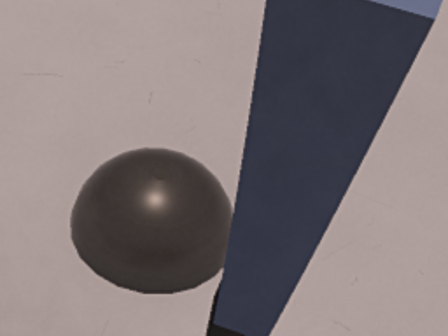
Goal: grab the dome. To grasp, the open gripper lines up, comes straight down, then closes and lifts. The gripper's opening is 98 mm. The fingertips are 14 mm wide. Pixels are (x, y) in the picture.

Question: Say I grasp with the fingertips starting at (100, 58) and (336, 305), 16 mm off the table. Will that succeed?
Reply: No
